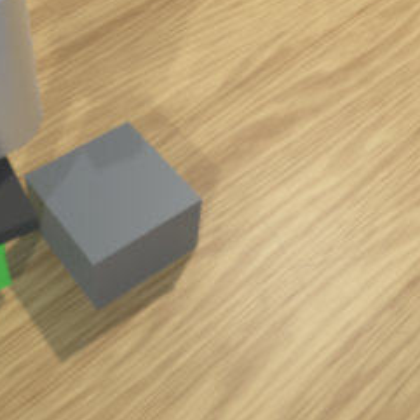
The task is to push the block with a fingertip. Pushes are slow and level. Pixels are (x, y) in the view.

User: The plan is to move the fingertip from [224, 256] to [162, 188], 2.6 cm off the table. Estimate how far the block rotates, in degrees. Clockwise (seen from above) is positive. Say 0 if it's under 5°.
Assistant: -28
